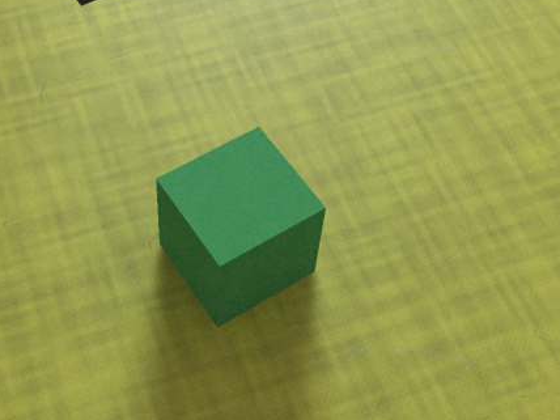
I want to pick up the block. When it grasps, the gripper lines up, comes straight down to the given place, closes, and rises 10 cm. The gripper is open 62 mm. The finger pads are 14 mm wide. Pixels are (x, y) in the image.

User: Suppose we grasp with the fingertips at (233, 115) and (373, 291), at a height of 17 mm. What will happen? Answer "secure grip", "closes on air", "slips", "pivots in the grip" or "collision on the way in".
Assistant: secure grip
